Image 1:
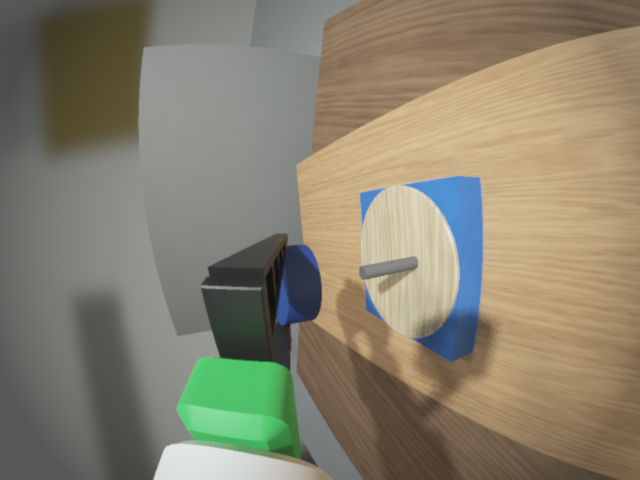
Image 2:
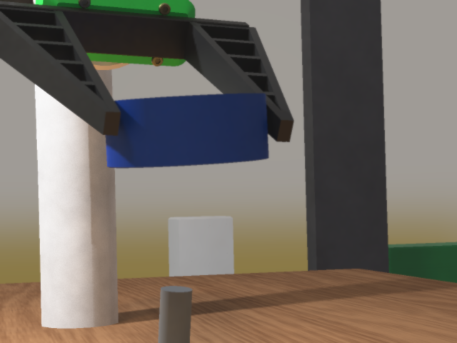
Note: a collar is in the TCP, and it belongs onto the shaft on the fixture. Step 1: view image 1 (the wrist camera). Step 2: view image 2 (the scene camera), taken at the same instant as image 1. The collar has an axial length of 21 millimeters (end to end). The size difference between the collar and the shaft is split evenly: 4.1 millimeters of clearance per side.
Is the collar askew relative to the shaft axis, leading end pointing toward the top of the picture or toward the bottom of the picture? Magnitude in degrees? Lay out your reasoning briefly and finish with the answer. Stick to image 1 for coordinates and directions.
Leading end at (306, 282)
10 mm back along its center line: (292, 284)
If it were straight, that would be at (292, 284)
The difference has a component of 0.7 px toward the top of the picture
At about 1.45 px/mm, that's 0.7 / 1.45 = 0.5 mm
Its back end leans asin(0.5 / 10) = 3° that way, so its leading end points toward the bottom of the picture
Answer: 3° down
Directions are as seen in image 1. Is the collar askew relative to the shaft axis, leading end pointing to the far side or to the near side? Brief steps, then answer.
If it were straight, the collar would be seen about 75° from end-on
It's seen about 70° from end-on
Its back end leans 75 - 70 = 5° to the near side, so its leading end points to the far side
Answer: far side
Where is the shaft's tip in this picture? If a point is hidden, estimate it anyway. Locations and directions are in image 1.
(362, 273)
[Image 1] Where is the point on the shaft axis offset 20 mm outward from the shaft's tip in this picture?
(338, 277)
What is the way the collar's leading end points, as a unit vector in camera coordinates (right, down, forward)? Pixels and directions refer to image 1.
[0.91, -0.04, 0.41]
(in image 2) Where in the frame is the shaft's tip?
(176, 289)
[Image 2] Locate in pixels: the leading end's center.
(188, 162)
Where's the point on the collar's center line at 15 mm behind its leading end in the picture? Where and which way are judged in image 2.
(185, 117)
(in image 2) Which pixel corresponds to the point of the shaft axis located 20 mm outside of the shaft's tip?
(179, 230)
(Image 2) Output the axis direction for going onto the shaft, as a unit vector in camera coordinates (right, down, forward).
[-0.05, 1.00, 0.07]
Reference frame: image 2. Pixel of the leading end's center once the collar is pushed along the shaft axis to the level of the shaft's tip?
(182, 290)
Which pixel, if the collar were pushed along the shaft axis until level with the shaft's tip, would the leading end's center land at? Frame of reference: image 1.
(360, 272)
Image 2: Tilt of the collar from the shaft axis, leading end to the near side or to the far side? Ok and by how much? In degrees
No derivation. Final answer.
1° to the near side
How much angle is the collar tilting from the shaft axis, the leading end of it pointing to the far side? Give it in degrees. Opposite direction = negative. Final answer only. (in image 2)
-1
